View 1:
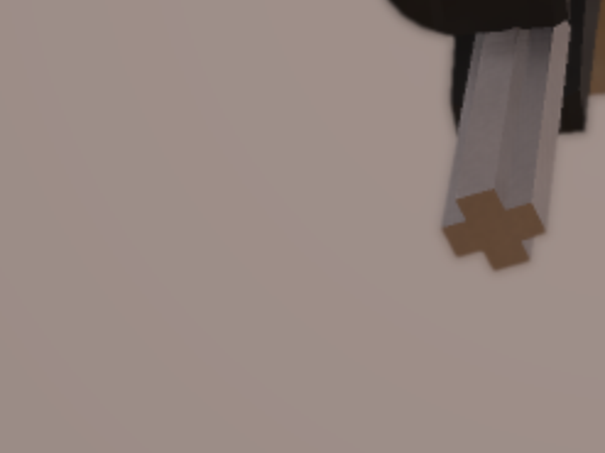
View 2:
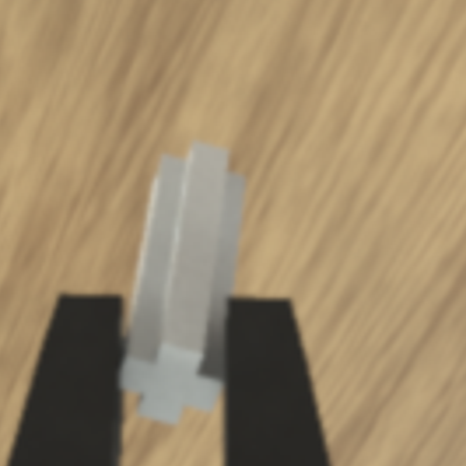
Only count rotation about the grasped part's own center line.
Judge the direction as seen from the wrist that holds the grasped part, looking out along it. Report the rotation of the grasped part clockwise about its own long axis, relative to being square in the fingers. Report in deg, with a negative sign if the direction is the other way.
14.7

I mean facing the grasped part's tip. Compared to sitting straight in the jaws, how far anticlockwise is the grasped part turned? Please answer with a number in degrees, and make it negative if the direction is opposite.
14.7

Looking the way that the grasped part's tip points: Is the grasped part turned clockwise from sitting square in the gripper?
Yes
